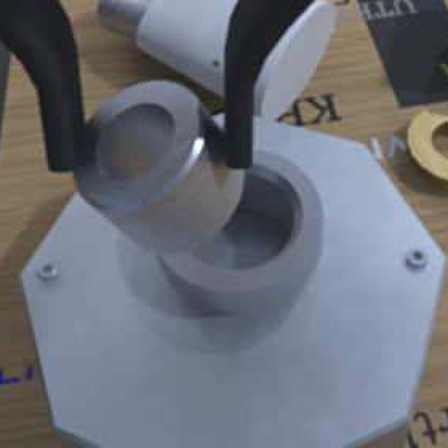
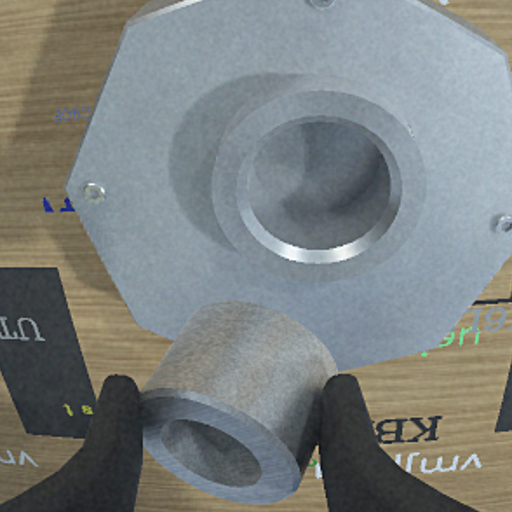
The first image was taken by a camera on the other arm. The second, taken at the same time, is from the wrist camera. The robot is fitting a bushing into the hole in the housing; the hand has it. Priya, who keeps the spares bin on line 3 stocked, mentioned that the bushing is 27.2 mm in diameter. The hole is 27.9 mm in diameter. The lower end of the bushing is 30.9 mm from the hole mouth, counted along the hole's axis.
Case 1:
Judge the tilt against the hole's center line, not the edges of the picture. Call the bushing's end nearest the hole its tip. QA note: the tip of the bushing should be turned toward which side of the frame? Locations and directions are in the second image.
Left
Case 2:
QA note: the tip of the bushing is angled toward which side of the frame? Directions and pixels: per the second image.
Right
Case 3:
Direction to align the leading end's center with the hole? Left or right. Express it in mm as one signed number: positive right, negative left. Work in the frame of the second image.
10
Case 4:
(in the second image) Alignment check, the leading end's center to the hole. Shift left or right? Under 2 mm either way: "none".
Right
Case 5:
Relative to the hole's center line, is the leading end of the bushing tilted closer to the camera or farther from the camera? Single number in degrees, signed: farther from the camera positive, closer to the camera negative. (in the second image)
-6
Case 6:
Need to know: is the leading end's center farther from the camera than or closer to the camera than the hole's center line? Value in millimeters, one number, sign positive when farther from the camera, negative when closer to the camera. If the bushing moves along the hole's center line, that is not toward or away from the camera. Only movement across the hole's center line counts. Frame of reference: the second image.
15
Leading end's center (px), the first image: (180, 188)
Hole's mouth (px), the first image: (236, 214)
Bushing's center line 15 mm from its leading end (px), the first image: (145, 151)
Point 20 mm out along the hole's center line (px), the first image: (230, 161)
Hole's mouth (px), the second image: (319, 193)
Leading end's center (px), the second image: (259, 363)
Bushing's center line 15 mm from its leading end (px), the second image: (221, 434)
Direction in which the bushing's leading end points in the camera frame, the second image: [0.40, -0.51, 0.76]
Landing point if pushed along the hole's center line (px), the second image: (267, 258)
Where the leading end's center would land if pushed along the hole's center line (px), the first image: (197, 272)
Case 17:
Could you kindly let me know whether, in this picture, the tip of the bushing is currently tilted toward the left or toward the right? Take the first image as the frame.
The tip is tilted toward the right.
